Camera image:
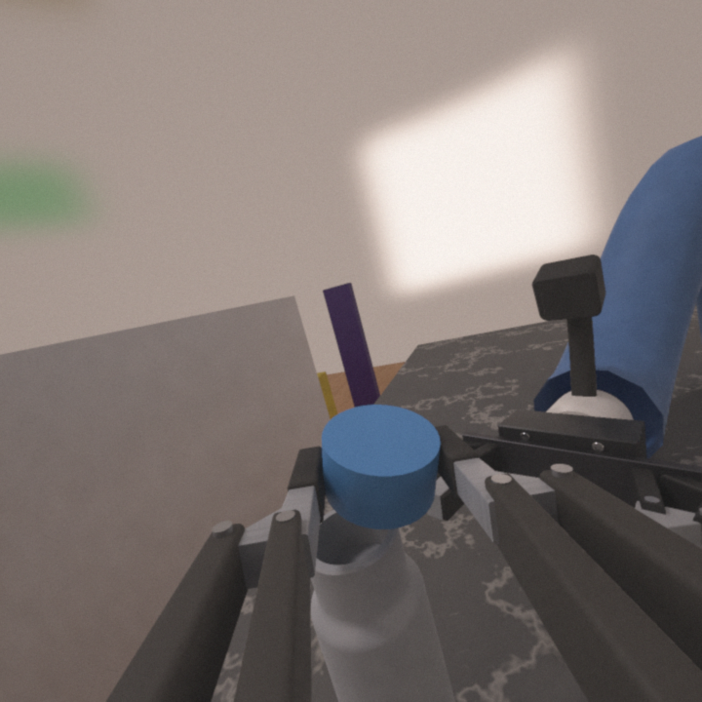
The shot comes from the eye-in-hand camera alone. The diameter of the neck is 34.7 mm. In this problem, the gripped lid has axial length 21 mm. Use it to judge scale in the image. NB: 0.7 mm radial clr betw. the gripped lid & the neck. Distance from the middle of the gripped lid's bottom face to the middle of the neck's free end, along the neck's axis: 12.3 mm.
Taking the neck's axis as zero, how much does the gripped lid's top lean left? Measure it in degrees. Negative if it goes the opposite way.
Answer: -12

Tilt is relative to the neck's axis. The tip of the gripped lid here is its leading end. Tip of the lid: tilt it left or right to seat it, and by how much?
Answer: Right by 12°

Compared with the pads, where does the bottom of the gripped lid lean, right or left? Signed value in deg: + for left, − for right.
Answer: 7

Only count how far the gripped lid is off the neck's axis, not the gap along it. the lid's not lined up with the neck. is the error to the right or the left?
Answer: to the right

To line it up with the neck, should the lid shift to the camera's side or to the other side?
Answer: the camera's side

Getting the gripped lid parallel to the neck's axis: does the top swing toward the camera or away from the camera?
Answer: Away

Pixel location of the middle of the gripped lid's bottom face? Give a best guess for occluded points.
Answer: [378, 483]

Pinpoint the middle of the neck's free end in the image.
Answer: [349, 532]

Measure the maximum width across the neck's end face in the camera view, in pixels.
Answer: 96 px

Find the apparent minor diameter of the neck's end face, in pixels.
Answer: 62 px

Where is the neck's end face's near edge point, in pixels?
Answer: [355, 567]

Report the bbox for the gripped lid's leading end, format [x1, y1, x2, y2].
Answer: [324, 448, 434, 529]

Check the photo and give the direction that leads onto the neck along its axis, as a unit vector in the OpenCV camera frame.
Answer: [0.25, 0.95, 0.16]

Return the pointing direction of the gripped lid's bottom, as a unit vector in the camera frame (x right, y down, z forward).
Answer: [0.01, 0.93, 0.37]

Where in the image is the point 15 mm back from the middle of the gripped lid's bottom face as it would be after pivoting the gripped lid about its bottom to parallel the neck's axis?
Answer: [368, 446]

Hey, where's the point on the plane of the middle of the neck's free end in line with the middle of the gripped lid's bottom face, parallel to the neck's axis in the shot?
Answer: [386, 512]
